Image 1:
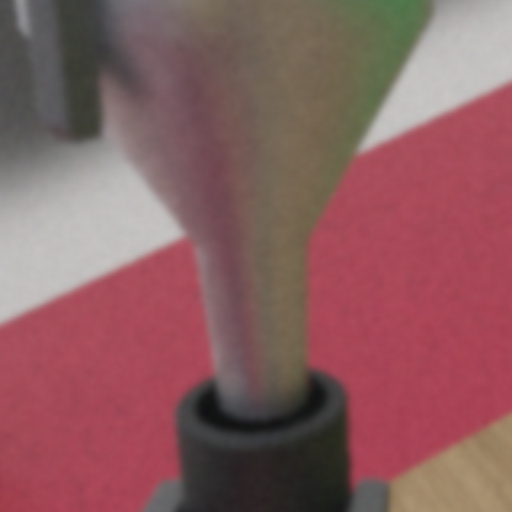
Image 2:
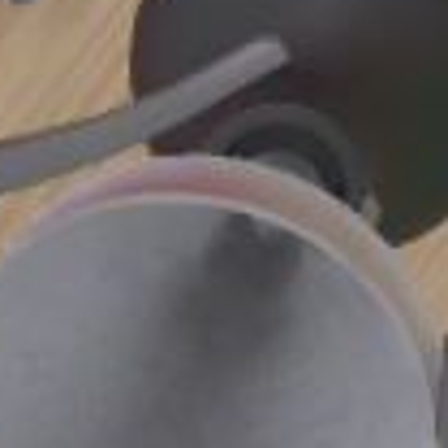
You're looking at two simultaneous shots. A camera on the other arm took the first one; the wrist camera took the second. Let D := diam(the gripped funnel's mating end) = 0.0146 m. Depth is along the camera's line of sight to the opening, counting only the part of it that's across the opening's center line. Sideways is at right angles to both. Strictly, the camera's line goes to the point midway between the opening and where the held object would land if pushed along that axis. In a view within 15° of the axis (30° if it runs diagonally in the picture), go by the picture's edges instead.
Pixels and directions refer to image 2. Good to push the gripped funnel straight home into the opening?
Yes. It's lined up and straight, so guide it straight in.
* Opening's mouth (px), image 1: [262, 400]
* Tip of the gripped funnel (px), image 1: [264, 397]
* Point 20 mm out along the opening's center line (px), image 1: [252, 263]
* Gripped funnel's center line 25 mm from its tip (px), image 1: [251, 224]
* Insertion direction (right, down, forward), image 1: [0.00, 0.96, 0.30]
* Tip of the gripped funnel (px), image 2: [279, 191]
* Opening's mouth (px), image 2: [280, 186]
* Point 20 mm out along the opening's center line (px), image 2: [257, 245]
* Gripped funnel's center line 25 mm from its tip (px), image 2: [248, 269]
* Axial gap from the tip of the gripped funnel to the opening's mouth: 0.6 mm
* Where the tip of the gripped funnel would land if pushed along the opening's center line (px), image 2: [280, 189]
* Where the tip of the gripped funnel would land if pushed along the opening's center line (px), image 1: [264, 401]
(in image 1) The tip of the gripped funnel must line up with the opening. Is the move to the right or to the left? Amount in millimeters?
0.3 mm left
